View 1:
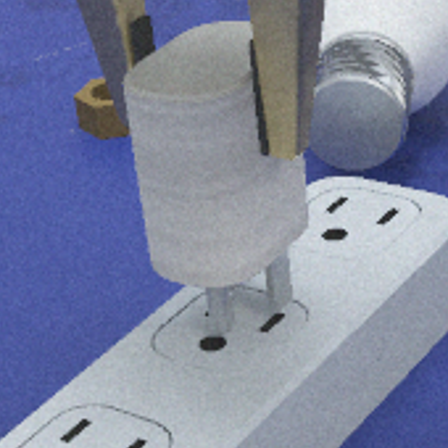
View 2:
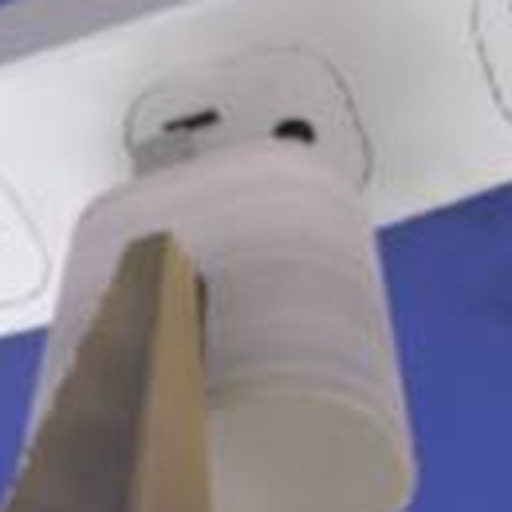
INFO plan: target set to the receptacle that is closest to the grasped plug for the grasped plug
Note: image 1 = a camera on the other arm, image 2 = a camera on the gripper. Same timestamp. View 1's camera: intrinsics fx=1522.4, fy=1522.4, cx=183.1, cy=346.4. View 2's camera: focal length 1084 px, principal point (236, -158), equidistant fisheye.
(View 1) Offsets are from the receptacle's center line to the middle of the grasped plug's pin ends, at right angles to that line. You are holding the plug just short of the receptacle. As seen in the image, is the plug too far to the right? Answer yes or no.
Yes

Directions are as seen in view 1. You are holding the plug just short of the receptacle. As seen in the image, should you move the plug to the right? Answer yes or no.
No

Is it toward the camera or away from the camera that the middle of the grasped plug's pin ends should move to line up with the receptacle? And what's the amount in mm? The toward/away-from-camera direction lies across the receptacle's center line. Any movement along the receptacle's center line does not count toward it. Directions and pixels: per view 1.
3 mm toward

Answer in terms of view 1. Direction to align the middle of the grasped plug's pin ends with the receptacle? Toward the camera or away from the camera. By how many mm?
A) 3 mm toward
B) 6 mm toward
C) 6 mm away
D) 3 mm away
A

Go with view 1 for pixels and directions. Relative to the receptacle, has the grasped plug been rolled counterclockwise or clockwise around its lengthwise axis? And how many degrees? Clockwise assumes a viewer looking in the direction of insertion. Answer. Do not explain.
1.5° counterclockwise
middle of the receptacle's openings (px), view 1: (230, 327)
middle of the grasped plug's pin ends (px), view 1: (239, 313)
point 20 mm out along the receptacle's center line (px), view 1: (218, 238)
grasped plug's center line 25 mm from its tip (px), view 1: (225, 199)
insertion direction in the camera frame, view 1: [0.12, 0.82, 0.55]
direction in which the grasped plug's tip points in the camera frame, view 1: [0.12, 0.83, 0.55]
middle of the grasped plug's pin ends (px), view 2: (222, 165)
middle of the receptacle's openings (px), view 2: (249, 151)
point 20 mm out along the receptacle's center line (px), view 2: (251, 248)
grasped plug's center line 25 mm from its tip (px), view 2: (219, 293)
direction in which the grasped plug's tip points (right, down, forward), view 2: [0.00, -0.27, 0.96]
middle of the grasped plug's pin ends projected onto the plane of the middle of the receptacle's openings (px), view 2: (222, 159)
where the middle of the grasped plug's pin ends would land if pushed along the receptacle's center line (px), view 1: (240, 319)
